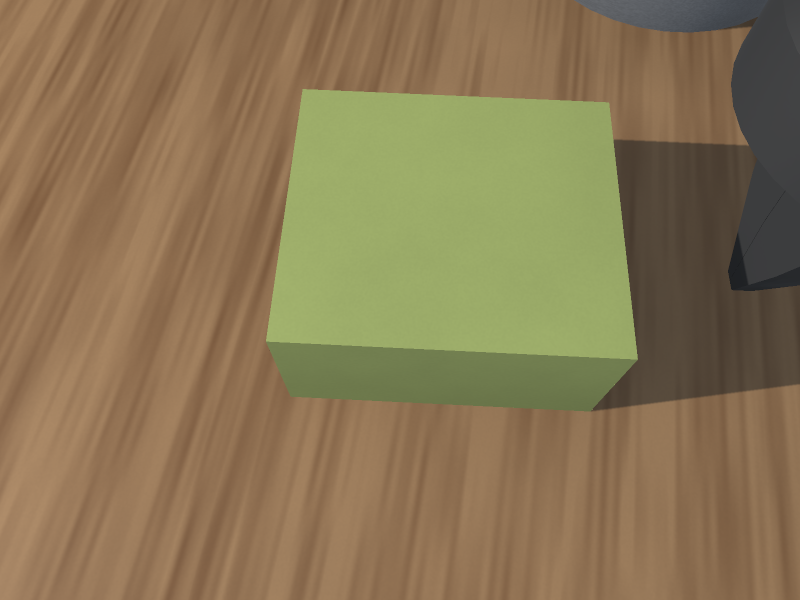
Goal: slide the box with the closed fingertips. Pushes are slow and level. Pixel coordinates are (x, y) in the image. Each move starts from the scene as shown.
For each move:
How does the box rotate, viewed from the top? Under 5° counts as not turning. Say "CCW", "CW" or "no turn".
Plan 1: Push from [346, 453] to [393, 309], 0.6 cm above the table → CW
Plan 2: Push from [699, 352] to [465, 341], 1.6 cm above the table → CW
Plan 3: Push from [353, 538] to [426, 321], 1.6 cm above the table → no turn
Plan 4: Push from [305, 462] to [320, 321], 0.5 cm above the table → CW
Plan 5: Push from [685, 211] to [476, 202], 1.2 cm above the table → CCW
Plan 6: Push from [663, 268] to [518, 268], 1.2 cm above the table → no turn
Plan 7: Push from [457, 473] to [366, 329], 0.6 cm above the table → CW
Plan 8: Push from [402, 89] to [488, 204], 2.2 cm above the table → CW
